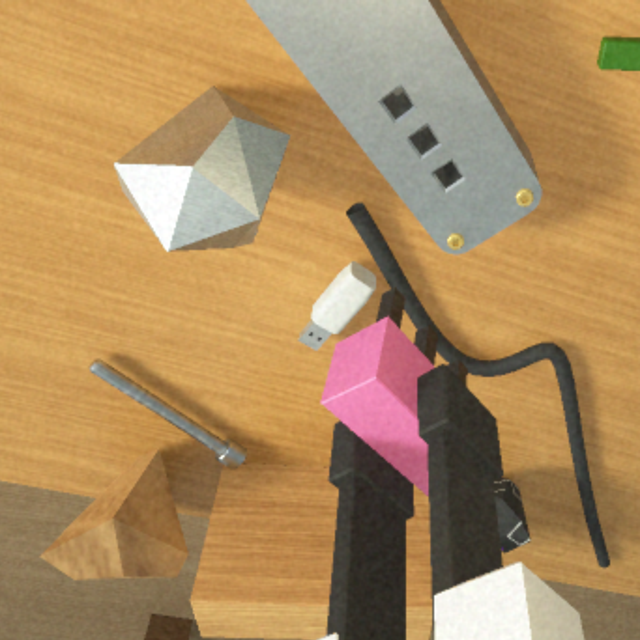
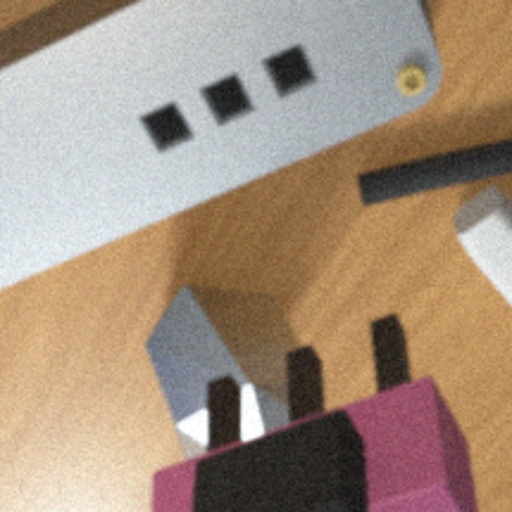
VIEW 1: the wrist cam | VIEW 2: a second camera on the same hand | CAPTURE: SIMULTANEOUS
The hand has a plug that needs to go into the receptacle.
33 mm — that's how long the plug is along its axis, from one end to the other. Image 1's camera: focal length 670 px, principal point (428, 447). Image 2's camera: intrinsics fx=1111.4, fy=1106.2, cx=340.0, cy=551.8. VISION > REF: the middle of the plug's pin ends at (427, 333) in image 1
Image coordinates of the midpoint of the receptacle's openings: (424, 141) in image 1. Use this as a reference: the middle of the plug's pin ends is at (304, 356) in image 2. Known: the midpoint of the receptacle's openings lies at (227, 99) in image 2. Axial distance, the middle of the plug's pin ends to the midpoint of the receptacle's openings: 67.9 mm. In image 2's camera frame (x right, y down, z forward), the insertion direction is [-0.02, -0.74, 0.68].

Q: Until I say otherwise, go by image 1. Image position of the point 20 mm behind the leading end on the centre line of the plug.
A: (417, 398)
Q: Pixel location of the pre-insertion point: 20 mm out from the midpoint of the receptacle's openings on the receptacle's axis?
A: (425, 175)
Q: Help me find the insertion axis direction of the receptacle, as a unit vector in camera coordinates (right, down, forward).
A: [-0.02, -0.74, 0.68]
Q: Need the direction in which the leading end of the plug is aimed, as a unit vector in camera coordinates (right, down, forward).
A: [0.09, -0.77, 0.63]
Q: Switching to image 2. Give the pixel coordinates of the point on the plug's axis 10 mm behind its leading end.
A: (307, 412)
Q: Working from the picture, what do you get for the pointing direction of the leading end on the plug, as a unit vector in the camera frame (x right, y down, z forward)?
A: [-0.06, -0.81, 0.58]
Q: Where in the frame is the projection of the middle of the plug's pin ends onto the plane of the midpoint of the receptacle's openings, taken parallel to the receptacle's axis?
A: (304, 117)
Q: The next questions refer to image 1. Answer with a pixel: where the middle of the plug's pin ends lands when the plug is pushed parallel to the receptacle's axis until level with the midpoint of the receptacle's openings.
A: (422, 188)
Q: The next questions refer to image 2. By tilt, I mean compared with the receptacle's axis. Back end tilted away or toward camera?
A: away
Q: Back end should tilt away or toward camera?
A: toward
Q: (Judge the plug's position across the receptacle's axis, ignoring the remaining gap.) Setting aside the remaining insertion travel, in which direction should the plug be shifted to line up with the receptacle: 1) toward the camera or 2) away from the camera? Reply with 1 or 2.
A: 1
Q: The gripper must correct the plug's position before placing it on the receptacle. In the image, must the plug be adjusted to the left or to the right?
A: To the left
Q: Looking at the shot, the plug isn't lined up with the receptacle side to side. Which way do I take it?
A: Left
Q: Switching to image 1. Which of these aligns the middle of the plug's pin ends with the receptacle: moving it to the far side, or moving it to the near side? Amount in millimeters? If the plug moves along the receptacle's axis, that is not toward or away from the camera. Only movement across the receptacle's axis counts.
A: 13.4 mm to the near side
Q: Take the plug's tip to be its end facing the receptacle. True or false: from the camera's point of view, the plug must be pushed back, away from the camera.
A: False
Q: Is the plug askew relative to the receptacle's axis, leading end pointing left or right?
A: right
